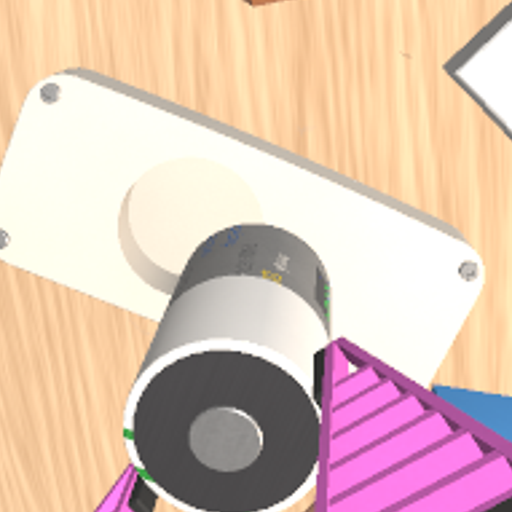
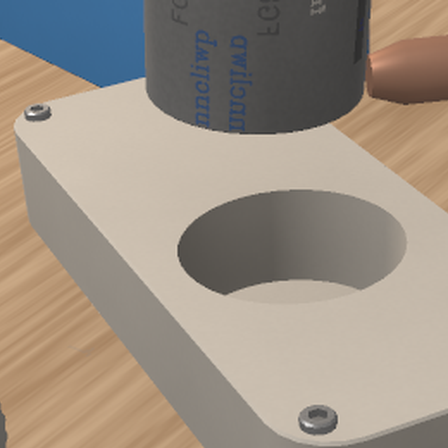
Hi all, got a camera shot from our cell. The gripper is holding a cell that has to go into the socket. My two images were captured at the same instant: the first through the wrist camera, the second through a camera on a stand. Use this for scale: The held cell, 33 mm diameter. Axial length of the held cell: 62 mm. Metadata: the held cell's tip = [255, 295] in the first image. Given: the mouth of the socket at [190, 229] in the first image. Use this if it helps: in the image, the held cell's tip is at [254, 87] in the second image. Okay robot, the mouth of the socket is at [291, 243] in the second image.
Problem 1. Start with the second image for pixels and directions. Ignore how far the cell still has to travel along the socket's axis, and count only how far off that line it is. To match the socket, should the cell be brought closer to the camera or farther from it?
Closer
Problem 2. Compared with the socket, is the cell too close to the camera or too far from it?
Too far
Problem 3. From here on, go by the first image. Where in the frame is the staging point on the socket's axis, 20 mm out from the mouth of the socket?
[182, 253]
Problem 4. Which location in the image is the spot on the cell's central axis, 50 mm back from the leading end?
[232, 403]
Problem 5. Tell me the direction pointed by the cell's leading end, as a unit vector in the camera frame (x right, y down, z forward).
[0.01, -0.50, 0.87]
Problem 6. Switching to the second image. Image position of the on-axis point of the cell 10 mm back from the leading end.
[256, 22]
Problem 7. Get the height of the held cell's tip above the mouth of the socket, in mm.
16.7 mm
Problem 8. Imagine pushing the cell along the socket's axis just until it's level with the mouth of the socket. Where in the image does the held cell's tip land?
[258, 188]
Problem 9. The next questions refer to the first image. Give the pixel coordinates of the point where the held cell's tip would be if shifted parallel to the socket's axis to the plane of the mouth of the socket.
[256, 272]
